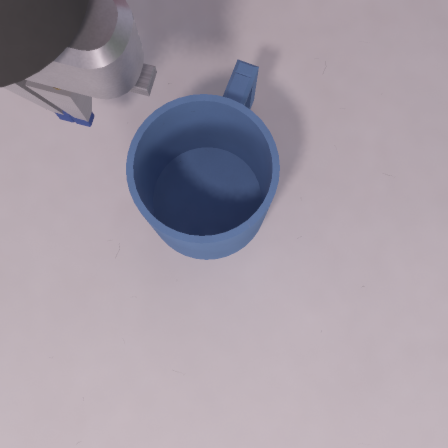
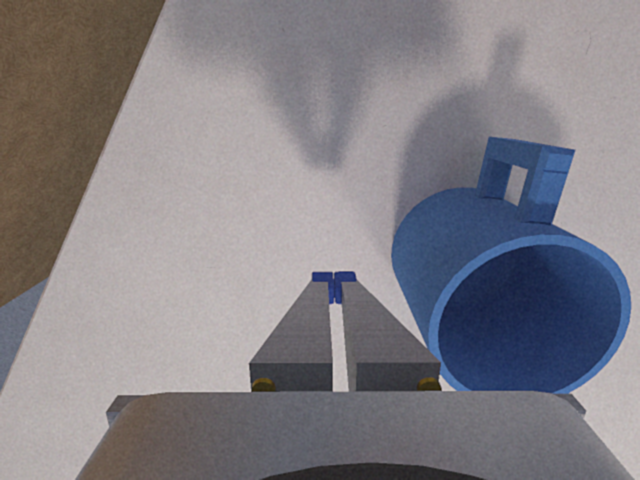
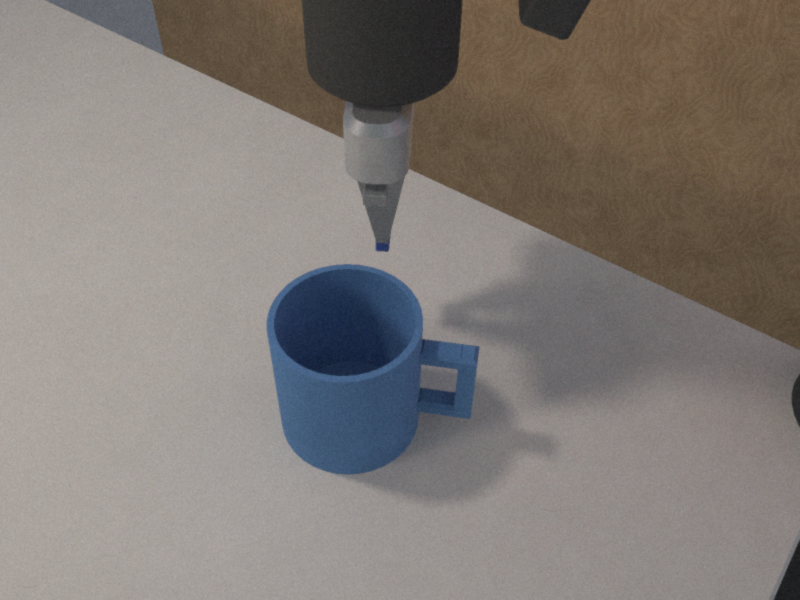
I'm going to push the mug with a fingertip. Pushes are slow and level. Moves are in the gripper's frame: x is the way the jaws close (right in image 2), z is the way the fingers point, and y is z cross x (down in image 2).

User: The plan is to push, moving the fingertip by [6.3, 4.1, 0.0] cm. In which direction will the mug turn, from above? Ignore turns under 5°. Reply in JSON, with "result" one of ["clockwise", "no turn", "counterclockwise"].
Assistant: {"result": "counterclockwise"}

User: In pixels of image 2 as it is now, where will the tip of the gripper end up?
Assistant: [476, 362]

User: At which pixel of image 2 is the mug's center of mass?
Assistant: [482, 265]

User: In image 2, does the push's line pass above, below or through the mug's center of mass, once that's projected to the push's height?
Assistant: Below it
